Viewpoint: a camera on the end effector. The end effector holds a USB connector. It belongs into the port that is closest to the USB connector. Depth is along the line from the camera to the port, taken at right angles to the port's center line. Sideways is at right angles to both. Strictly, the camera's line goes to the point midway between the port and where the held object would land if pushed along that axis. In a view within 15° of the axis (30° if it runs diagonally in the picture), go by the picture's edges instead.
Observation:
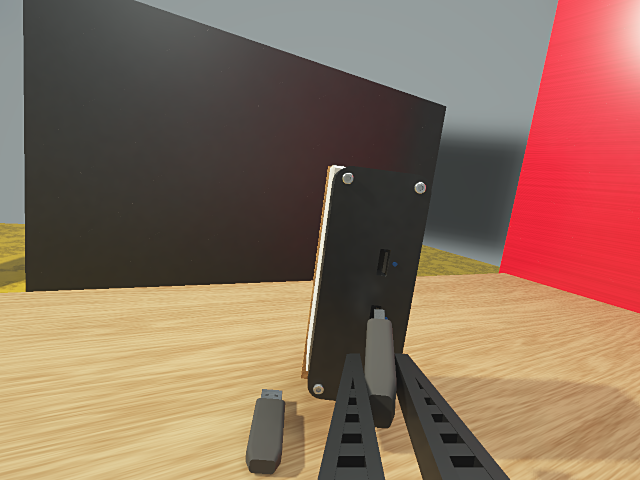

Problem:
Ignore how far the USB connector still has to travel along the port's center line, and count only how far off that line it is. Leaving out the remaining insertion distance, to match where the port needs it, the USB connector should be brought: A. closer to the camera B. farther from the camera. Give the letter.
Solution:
B

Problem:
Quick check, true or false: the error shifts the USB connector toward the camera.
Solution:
True

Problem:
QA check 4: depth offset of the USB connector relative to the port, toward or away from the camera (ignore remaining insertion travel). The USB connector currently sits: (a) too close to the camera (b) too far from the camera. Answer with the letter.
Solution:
a

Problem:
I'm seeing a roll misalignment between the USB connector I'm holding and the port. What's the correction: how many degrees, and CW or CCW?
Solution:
7.4° CW

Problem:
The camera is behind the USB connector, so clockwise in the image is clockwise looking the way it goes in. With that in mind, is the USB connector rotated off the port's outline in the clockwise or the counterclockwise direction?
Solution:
It's rotated off in the counterclockwise direction.

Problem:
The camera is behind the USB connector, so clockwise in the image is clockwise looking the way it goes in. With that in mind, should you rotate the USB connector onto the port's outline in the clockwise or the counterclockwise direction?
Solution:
Rotate it in the clockwise direction.

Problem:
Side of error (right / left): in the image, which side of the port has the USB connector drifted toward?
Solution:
Right

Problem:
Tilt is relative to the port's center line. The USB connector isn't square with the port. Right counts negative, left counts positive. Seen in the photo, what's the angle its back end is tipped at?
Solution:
11.2°
